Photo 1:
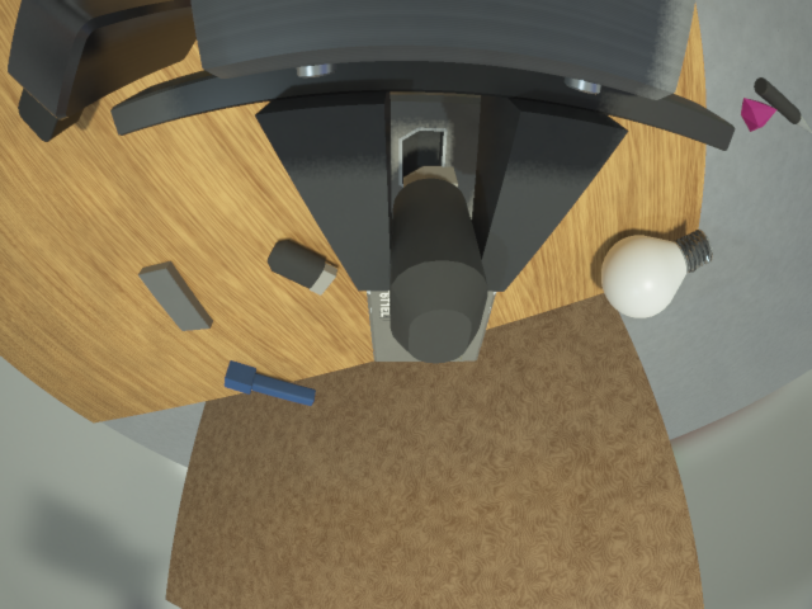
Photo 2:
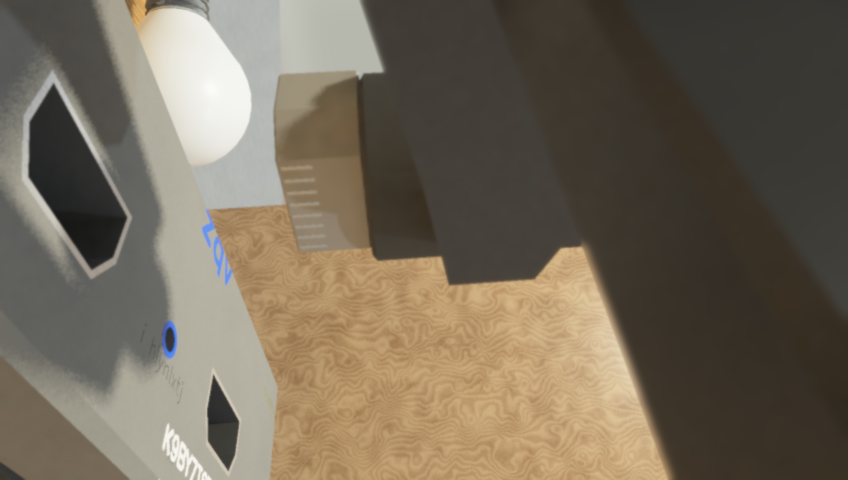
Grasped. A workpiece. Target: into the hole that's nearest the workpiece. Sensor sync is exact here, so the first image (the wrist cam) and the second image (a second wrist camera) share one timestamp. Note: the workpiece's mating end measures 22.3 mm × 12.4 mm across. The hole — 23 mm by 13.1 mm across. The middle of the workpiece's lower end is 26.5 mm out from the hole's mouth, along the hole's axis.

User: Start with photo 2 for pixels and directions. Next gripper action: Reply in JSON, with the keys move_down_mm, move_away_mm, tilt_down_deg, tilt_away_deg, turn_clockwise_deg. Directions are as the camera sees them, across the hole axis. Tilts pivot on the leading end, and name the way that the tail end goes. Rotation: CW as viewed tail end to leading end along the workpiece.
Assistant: {"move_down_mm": 0.0, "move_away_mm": 0.0, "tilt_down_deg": 0, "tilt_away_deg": 0, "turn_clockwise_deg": 0}
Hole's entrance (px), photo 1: (422, 162)
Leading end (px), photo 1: (426, 203)
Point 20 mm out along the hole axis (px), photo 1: (425, 191)
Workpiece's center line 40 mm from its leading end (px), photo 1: (437, 316)
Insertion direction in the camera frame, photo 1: [0.00, -0.74, 0.68]
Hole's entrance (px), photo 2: (79, 190)
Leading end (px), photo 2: (290, 177)
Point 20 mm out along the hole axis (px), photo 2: (239, 180)
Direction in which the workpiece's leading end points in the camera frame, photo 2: [-1.00, 0.07, -0.06]
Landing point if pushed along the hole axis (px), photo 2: (79, 190)
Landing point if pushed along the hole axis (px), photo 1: (422, 162)

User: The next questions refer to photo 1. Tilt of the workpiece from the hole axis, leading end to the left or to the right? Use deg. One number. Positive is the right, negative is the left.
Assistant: 0
